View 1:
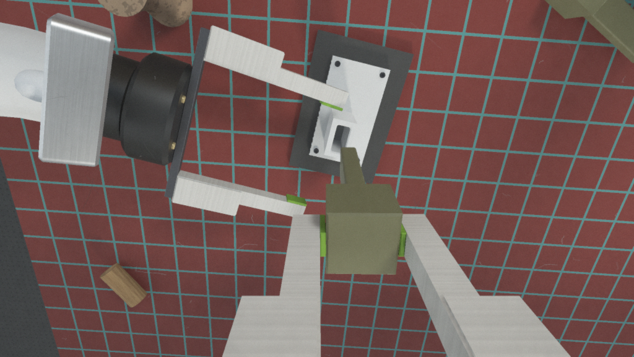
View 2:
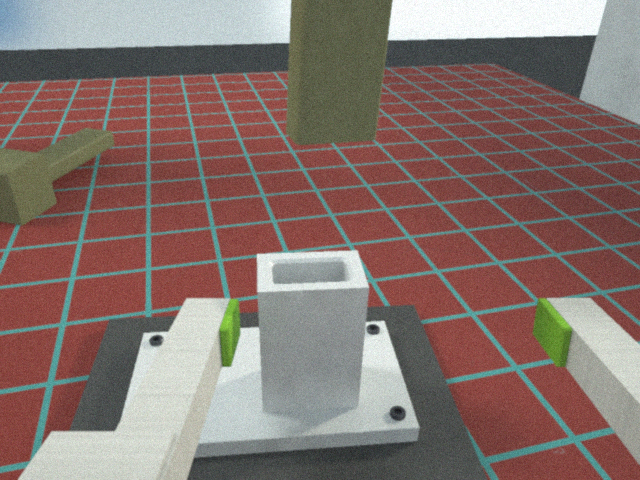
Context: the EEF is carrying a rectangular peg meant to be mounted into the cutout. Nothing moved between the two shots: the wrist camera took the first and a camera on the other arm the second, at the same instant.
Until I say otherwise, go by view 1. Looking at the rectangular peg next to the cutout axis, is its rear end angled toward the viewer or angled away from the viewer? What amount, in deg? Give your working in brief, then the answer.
Tip at (347, 162)
50 mm back along its center line: (353, 195)
If it were straight, that would be at (354, 192)
The difference has a component of 3.1 px away from the viewer
At about 1.69 px/mm, that's 3.1 / 1.69 = 1.8 mm
Its rear end leans asin(1.8 / 50) = 2° that way, so its tip points toward the viewer
Answer: away, 2°

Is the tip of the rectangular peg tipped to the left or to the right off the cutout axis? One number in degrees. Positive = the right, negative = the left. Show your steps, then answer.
Tip at (347, 162)
50 mm back along its center line: (353, 195)
If it were straight, that would be at (354, 192)
The difference has a component of 1.9 px to the left
At about 1.86 px/mm, that's 1.9 / 1.86 = 1.0 mm
Its rear end leans asin(1.0 / 50) = 1° that way, so its tip points to the right
Answer: +1

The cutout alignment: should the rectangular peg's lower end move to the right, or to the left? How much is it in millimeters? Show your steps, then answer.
Tip at (347, 162), cutout at (340, 139)
Gap along the axis ≈ 38.3 mm
Pushed straight in, it lands at (344, 146)
Its miss has a component of 2.0 px to the right
Scale that way ≈ 1.28 px/mm
Offset = 2.0 / 1.28 = 1.6 mm
Answer: left, 1.6 mm

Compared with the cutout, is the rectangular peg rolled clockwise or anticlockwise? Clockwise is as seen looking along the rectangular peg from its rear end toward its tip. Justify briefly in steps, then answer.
Across its tip, its midline runs from (340, 162) to (355, 162)
Matched to the cutout, that would run from (340, 160) to (355, 164)
So it's rolled about 14° anticlockwise
Answer: anticlockwise

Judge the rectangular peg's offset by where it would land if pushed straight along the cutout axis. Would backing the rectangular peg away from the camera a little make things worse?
Yes

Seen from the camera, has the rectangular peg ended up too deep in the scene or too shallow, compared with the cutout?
Too deep
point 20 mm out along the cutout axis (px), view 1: (341, 146)
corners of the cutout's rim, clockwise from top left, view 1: (337, 124), (350, 127), (343, 154), (330, 151)
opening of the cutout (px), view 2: (310, 270)
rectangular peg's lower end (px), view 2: (330, 135)
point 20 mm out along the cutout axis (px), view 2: (311, 207)
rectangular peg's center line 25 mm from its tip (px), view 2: (339, 32)
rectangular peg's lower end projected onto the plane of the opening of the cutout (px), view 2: (326, 261)
